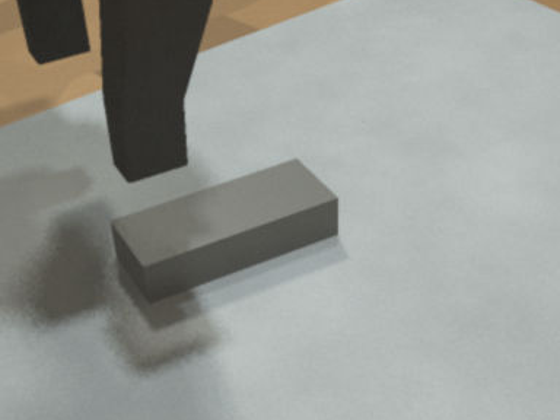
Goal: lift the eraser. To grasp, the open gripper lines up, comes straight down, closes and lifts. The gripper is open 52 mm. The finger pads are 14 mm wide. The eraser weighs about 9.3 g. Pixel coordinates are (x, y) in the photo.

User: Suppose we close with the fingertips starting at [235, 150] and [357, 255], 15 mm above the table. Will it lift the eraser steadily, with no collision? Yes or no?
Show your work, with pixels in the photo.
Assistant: Way in: clear.
Between the pads: nothing. They close 4 mm short of it.
Answer: No
